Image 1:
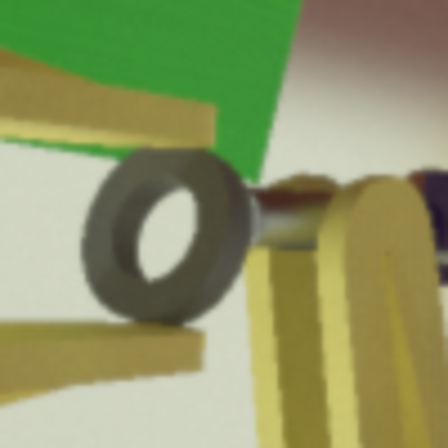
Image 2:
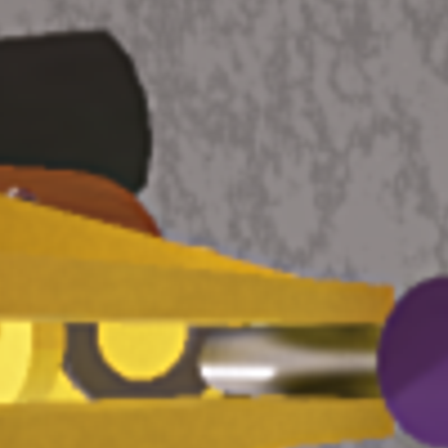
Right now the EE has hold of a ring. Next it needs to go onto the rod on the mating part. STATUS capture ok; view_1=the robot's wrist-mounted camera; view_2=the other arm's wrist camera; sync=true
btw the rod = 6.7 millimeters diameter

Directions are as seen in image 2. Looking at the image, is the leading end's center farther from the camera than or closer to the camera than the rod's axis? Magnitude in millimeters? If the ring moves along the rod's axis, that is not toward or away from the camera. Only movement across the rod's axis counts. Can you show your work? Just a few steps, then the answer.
Image 2: leading end at (147, 332), rod at (227, 359)
Image 1: leading end at (179, 239), rod at (238, 216)
Let g be the gap along the axis, d the offset away from image 2's camera, and s the offset downward in image 2
s ≈ -2.8 mm
In image 2 it looks 8.3 mm out along the axis: 0.49 g - 0.87 d - 0.02 s = 8.3
In image 1 it looks 5.5 mm out along the axis: 0.63 g + 0.01 d + 0.78 s = 5.5
Solving: g = 12.2 mm, d = -2.6 mm
Final answer: 2.6 mm closer
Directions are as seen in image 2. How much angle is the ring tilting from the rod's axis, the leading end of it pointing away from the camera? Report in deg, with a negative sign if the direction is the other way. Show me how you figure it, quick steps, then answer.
Leading end at (147, 332)
10 mm back along its center line: (126, 332)
If it were straight, that would be at (105, 333)
The difference has a component of 20.4 px farther from the camera
At about 8.48 px/mm, that's 20.4 / 8.48 = 2.4 mm
Its rear end leans asin(2.4 / 10) = 14° that way, so its leading end points closer to the camera
Final answer: -14
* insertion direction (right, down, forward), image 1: [0.57, 0.06, 0.82]
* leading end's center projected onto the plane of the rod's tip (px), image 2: (204, 331)
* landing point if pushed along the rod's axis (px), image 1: (258, 242)
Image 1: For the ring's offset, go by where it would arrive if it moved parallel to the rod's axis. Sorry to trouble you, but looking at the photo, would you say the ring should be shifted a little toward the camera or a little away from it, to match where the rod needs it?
away
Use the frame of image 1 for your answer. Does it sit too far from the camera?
No.
